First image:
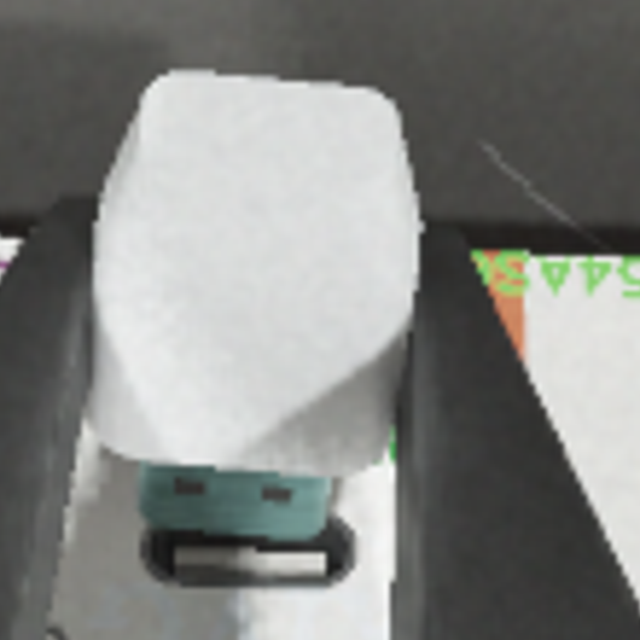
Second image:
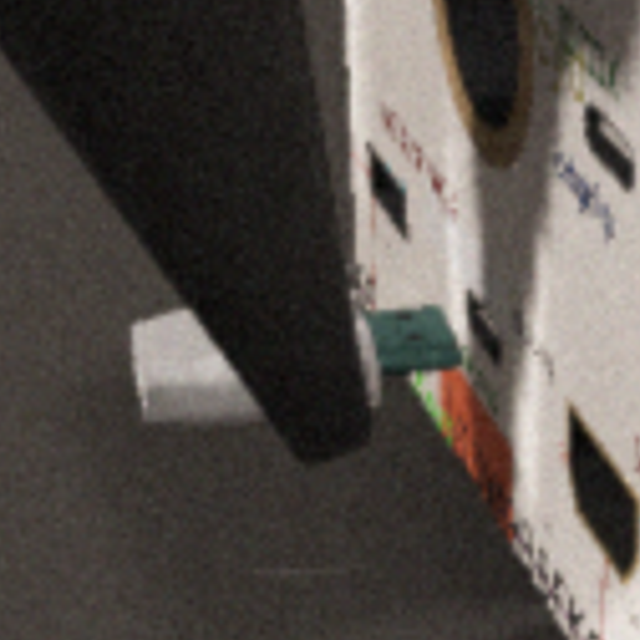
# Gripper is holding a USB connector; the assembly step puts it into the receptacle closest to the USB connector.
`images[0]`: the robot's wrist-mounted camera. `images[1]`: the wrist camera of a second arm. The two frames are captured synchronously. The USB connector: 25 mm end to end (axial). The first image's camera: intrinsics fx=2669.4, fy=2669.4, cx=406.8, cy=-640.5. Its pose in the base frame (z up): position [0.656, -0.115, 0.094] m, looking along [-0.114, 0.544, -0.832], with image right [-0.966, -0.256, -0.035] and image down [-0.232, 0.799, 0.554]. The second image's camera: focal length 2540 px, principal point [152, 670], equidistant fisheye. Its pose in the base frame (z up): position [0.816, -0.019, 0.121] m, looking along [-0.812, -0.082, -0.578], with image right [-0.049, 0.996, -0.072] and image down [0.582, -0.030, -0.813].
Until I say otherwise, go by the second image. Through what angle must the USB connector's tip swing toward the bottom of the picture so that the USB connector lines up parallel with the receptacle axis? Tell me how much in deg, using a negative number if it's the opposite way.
-2

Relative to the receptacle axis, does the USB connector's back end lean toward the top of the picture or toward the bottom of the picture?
Up
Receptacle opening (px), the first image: [249, 548]

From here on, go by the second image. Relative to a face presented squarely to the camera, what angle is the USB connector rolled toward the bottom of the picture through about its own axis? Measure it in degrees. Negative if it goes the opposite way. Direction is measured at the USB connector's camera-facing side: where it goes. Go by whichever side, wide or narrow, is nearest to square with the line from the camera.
29
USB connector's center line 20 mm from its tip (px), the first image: [261, 207]
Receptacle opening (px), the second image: [483, 327]
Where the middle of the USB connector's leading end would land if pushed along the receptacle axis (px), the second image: [485, 330]
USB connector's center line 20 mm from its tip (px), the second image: [200, 365]
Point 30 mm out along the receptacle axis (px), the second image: [112, 386]
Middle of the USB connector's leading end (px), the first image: [231, 510]
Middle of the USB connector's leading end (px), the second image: [451, 335]

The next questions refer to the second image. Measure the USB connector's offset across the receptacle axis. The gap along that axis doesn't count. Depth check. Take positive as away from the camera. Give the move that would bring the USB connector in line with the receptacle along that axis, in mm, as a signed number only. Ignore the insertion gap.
+1

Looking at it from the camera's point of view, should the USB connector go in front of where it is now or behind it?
behind
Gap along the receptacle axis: 3 mm
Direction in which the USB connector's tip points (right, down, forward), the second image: [0.99, -0.13, 0.05]
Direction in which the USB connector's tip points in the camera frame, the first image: [-0.09, 0.83, 0.55]

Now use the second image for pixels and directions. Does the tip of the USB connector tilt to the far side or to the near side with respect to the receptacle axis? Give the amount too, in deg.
Near side, 5°

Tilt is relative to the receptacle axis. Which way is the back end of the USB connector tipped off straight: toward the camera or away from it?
The back end is tipped away from the camera.
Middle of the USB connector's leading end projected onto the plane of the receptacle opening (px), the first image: [233, 548]

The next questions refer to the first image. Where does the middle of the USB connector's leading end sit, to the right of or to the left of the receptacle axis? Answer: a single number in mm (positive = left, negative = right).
1

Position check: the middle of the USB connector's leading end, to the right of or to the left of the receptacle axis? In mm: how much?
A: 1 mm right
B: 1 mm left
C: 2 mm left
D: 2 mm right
B
